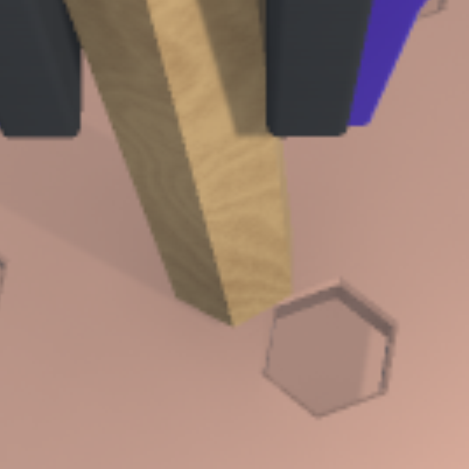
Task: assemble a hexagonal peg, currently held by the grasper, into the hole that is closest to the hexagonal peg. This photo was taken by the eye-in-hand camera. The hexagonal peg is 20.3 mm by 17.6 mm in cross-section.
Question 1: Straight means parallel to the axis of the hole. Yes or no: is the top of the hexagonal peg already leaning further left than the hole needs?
yes
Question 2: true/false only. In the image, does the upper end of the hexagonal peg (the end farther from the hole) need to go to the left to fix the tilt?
false
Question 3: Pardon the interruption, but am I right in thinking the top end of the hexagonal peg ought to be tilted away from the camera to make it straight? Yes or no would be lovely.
No
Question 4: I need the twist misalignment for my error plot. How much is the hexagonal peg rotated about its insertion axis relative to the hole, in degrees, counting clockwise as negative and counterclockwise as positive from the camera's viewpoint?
10°
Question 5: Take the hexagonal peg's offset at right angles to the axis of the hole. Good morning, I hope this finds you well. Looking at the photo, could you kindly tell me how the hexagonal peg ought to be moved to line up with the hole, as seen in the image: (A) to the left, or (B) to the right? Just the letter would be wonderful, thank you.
B
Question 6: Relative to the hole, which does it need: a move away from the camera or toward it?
toward
